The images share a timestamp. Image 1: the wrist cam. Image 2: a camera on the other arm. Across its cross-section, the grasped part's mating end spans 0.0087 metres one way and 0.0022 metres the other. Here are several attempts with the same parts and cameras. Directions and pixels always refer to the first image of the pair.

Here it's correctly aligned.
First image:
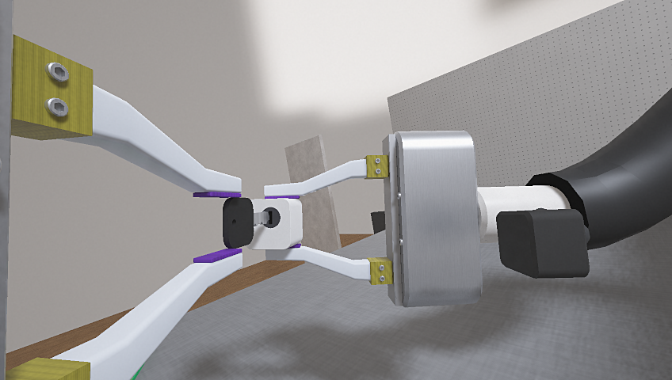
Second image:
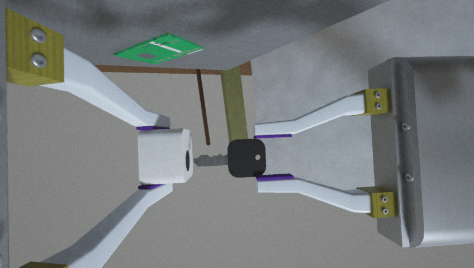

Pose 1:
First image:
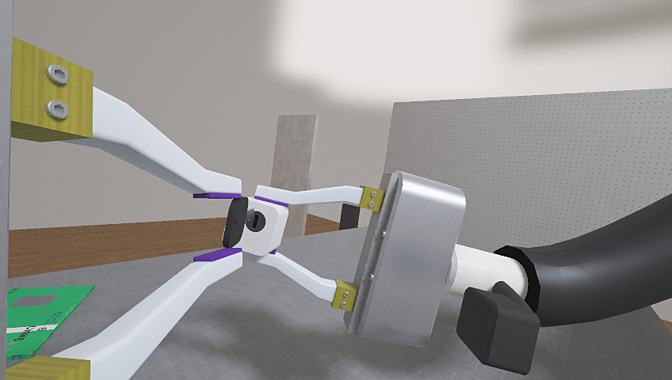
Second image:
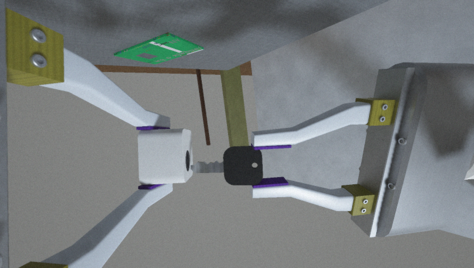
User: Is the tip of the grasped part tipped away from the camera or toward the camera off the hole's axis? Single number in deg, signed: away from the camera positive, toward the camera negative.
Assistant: 8
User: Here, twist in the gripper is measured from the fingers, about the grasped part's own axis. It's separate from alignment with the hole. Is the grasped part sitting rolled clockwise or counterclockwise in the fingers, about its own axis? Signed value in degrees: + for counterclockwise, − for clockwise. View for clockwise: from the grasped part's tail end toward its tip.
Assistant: -13
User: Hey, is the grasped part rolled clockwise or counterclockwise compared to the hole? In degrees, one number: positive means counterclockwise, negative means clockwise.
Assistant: 4
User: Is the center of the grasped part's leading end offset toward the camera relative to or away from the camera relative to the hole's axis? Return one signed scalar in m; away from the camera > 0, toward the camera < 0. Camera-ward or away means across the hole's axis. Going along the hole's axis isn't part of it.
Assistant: 0.000
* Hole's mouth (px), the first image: (255, 221)
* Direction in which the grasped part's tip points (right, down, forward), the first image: [-0.07, -0.03, 1.00]

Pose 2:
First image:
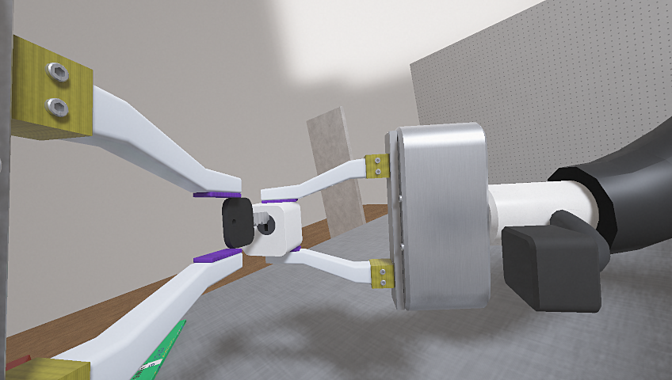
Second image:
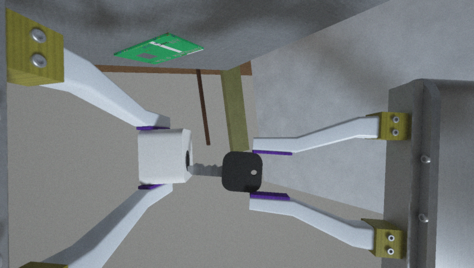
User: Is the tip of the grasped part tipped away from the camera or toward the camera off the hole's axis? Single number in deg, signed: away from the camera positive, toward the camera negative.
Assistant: 7
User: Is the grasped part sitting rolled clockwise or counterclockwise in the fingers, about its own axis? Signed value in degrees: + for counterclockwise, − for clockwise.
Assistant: 3
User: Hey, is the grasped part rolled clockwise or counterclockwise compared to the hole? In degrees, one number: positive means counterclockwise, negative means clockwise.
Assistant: 3
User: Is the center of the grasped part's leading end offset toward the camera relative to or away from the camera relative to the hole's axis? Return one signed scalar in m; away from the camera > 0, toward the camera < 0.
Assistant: -0.003
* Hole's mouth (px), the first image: (265, 224)
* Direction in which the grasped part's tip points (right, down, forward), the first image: [0.18, 0.04, 0.98]
